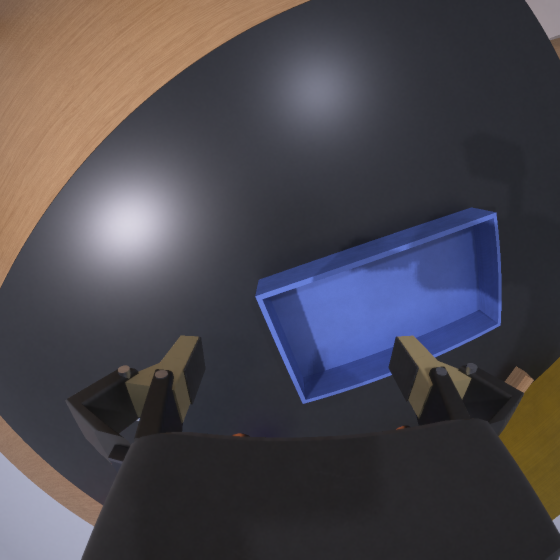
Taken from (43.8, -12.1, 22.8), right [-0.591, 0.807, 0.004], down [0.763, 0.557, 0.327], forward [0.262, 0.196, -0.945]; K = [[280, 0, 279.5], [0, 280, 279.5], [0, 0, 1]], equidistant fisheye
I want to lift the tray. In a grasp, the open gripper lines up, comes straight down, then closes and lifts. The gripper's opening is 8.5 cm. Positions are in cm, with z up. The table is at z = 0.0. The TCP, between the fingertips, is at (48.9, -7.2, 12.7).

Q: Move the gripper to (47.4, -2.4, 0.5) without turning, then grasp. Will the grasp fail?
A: Yes.
